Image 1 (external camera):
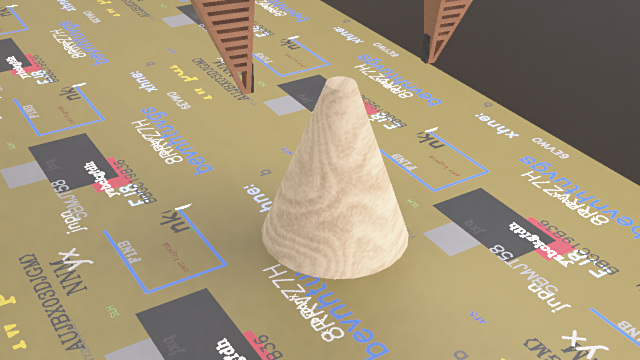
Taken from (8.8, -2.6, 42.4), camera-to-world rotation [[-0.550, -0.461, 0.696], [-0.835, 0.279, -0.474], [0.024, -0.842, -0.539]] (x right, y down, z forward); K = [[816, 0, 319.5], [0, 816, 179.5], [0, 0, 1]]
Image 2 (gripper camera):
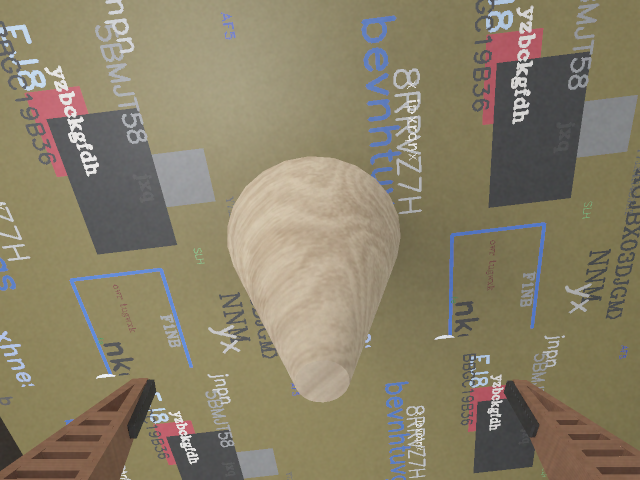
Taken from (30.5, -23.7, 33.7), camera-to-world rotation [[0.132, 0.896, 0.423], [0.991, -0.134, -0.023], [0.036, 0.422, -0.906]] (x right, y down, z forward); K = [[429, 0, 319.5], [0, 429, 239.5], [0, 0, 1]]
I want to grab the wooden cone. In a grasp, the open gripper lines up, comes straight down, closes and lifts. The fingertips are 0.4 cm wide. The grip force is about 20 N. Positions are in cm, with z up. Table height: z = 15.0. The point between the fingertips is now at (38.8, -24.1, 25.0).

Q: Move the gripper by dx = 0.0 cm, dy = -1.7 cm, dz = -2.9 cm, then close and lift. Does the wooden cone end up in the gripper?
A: Yes.

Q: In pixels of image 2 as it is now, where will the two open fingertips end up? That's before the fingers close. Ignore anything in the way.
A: (132, 326) and (417, 329)
